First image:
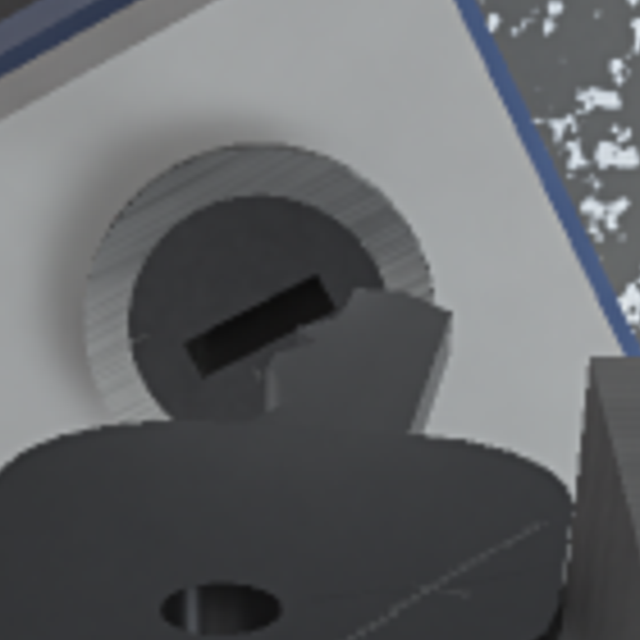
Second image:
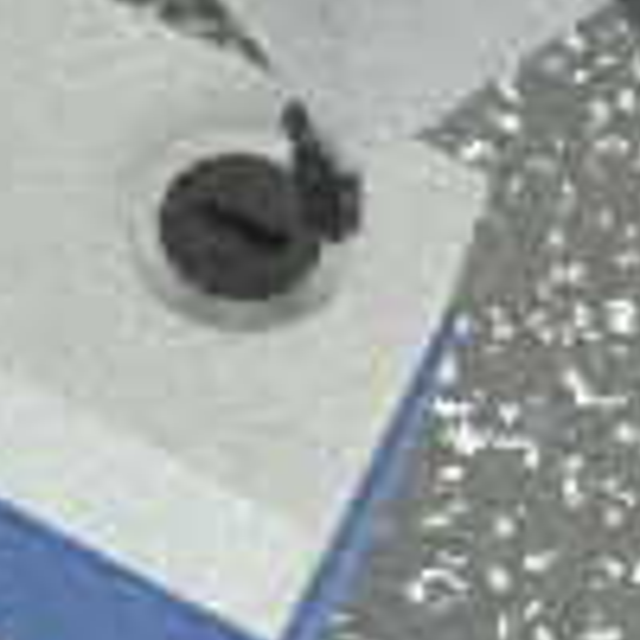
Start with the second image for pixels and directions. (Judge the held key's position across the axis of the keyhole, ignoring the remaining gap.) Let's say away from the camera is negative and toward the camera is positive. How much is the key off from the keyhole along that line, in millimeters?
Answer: +2 mm

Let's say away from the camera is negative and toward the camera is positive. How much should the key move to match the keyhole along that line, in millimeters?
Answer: -2 mm

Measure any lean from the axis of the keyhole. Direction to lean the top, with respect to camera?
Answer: Toward the camera.

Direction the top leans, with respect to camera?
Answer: Away from the camera.

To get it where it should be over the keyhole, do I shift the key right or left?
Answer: left

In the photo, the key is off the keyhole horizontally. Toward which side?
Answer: The right side

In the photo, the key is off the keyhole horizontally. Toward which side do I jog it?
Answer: The left side

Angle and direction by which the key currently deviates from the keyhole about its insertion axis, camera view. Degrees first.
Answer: 28° clockwise

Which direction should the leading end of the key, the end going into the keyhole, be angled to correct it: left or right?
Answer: left
